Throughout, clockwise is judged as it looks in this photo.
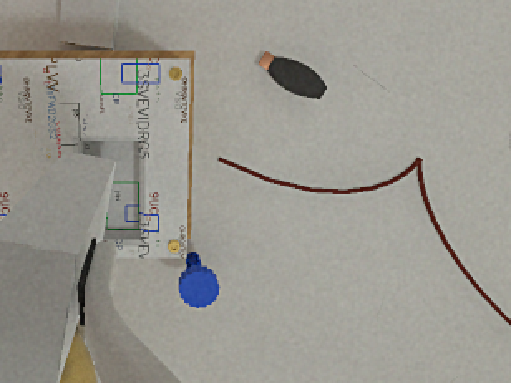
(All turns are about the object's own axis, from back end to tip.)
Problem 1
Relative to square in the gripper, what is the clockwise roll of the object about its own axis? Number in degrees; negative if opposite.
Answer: 11
